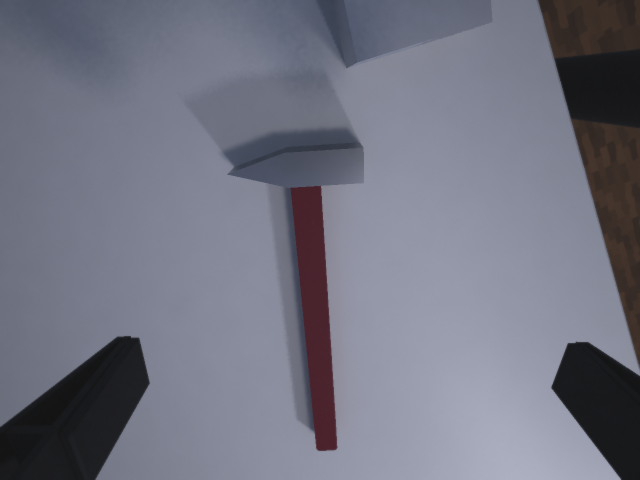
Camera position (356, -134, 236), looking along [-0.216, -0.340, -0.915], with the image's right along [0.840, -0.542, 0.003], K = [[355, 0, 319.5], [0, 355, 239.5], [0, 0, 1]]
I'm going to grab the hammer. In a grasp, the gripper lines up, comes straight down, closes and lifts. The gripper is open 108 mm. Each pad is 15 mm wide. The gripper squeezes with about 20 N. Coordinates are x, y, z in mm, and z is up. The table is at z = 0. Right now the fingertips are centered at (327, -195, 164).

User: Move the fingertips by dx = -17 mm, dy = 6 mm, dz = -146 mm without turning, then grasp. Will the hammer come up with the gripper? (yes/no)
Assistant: no
